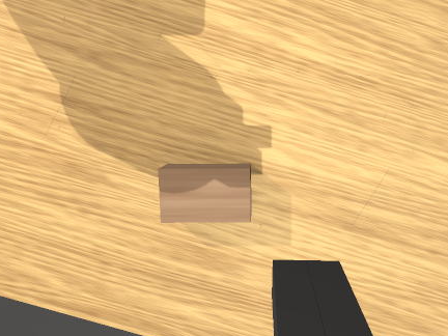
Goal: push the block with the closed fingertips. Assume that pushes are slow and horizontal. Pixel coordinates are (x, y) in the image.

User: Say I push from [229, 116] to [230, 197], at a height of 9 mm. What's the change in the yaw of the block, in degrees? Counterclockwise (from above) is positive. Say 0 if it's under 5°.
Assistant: -24

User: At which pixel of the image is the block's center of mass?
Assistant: [207, 192]

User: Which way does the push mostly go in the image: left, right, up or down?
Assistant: down
